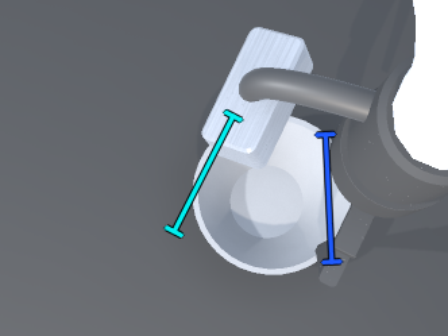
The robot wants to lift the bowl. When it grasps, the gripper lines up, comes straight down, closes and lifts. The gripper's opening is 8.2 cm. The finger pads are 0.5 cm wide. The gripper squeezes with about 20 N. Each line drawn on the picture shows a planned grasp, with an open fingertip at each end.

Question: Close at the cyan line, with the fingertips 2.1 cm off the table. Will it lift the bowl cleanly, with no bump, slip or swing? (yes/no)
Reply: no
